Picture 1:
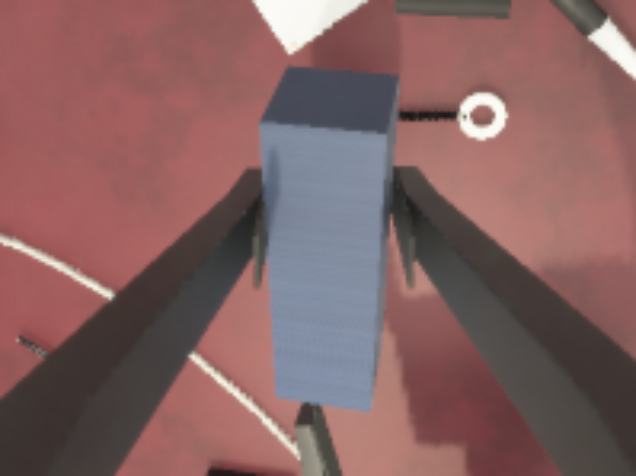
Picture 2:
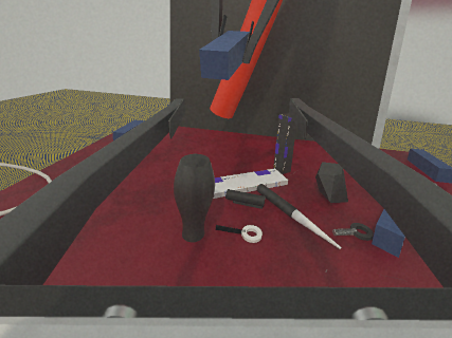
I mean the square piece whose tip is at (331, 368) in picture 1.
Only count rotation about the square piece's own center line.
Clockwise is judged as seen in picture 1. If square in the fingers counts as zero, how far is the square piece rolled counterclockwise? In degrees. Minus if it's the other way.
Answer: -10
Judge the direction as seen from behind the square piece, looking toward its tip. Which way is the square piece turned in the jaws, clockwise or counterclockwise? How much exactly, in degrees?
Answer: Clockwise, 10 degrees
